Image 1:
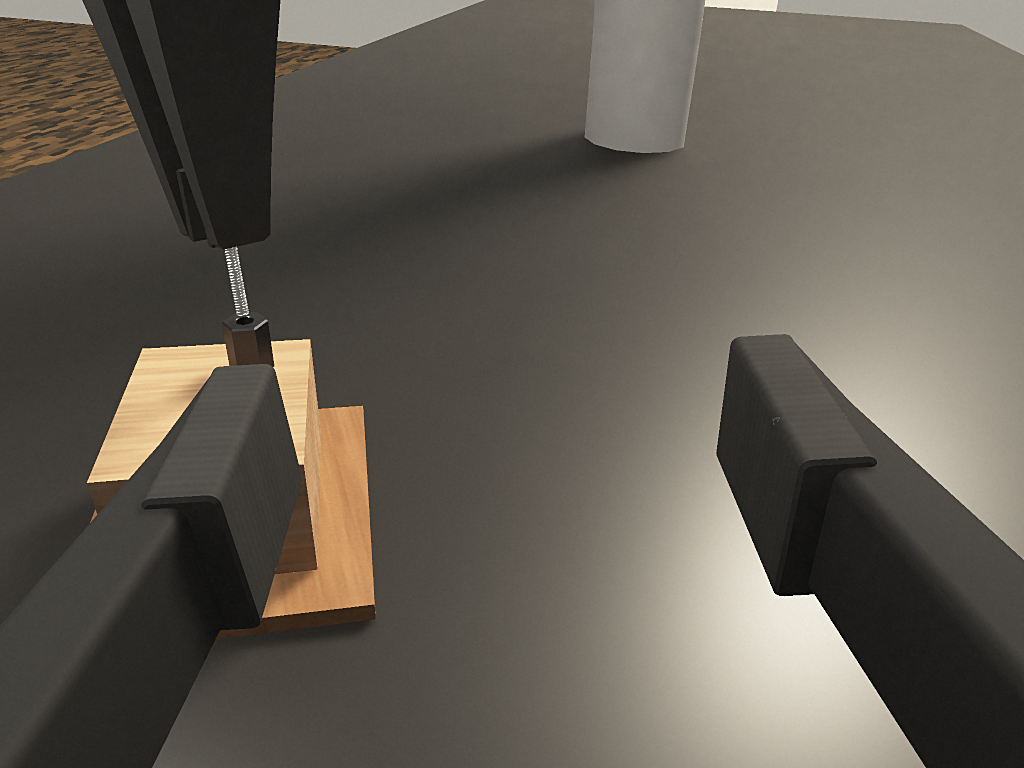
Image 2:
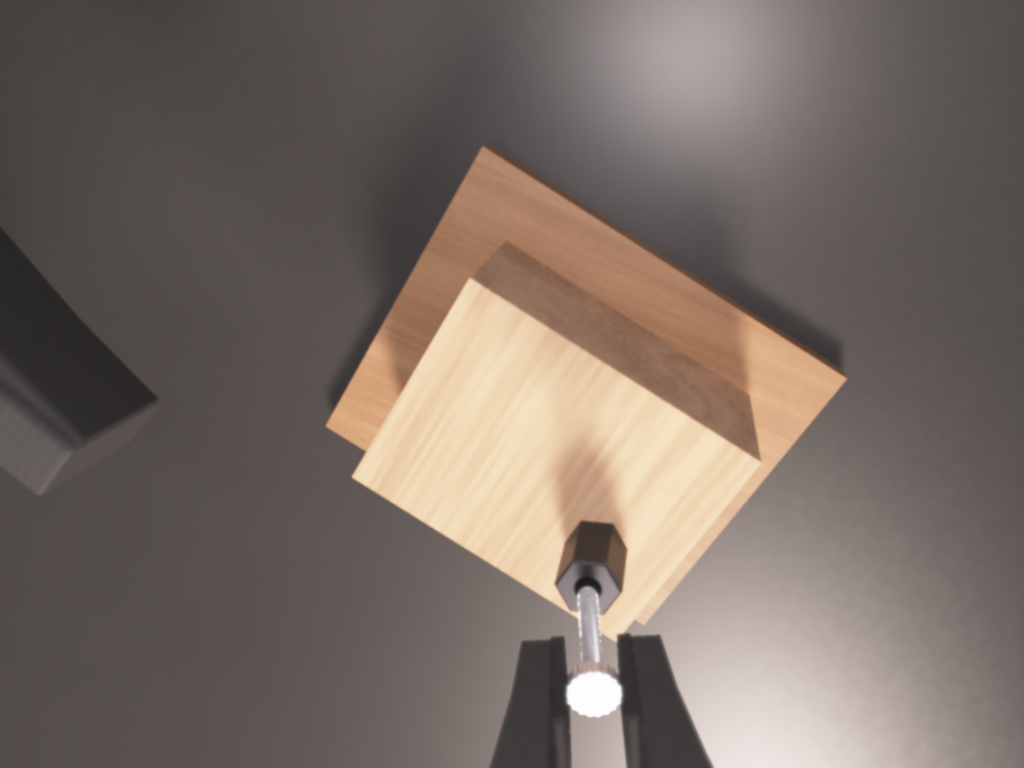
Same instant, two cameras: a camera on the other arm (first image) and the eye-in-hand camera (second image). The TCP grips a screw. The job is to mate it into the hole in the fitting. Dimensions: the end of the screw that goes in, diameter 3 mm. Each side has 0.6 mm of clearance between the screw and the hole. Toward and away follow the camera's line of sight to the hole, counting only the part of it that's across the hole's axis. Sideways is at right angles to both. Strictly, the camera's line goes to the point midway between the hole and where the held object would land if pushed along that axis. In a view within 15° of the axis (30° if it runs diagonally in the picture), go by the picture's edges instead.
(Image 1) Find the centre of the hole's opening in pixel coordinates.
(244, 320)

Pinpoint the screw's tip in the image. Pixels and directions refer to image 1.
(242, 314)

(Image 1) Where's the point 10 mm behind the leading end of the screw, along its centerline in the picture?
(235, 274)

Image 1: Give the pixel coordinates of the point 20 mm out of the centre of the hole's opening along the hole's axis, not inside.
(232, 242)

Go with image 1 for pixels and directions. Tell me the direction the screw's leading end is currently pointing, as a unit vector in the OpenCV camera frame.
[0.03, 0.91, 0.42]

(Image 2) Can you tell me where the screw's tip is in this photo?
(587, 594)

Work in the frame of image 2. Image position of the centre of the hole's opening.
(587, 589)

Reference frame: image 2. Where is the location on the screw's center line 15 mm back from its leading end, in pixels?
(591, 657)

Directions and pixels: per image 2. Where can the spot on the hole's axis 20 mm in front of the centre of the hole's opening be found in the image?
(572, 668)

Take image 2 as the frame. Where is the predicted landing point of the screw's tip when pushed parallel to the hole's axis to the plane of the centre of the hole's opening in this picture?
(588, 588)

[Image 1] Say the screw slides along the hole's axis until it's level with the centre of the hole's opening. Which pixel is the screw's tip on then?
(243, 320)

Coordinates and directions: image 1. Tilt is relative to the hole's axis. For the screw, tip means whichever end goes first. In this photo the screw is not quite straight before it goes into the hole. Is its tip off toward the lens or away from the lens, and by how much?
Toward the lens, 8°

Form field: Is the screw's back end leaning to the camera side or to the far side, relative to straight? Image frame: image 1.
The back end leans 8° to the far side.
